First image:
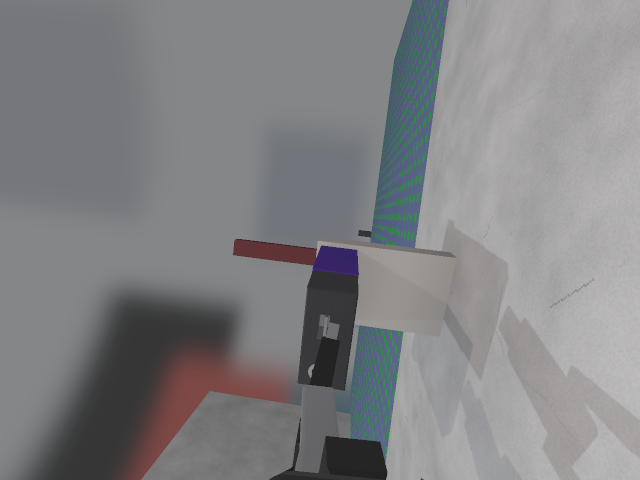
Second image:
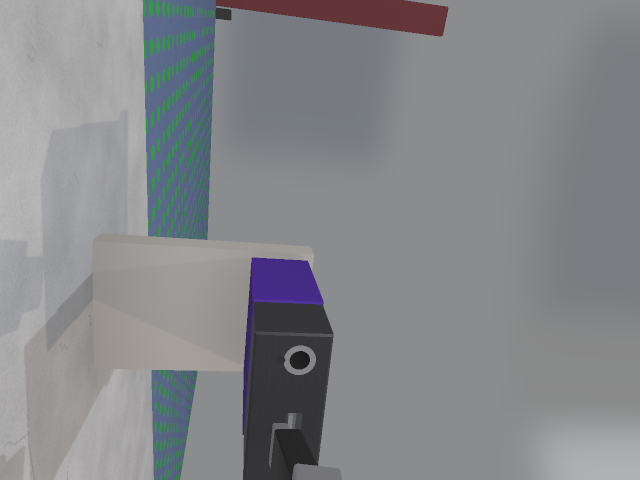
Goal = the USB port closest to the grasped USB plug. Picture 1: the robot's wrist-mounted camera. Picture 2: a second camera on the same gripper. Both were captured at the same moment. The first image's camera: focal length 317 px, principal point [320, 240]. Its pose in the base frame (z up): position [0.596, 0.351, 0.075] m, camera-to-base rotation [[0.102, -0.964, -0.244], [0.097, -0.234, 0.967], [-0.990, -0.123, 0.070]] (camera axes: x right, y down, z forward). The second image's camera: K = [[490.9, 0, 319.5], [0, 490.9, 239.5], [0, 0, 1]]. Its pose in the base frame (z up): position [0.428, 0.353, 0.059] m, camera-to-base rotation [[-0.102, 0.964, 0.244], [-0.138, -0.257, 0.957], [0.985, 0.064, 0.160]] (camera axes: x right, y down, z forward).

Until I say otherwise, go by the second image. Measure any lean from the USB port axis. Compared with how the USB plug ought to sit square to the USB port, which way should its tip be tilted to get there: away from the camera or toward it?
Toward it
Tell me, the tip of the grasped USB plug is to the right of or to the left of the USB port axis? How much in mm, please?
Left, 4.7 mm
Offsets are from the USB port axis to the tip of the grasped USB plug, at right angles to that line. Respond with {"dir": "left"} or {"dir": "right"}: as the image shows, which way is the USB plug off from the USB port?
{"dir": "left"}
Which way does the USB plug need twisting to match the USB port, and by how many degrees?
Counterclockwise, 3°
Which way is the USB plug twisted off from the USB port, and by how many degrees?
Clockwise, 3°
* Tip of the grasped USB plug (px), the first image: [332, 333]
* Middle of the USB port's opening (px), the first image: [323, 327]
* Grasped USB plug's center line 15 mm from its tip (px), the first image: [327, 359]
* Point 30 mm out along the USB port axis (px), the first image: [316, 368]
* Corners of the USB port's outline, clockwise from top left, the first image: [319, 314], [330, 315], [327, 340], [316, 338]
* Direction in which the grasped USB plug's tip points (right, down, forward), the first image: [0.19, -0.45, 0.87]
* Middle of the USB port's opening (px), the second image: [292, 431]
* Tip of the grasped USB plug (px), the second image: [278, 443]
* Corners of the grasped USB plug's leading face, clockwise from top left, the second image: [272, 422], [287, 422], [283, 463], [268, 463]
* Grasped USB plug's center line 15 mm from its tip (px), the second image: [286, 467]
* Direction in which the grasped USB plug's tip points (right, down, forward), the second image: [-0.23, -0.02, 0.97]
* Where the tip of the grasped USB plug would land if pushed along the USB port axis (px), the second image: [277, 432]
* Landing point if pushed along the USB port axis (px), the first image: [333, 327]
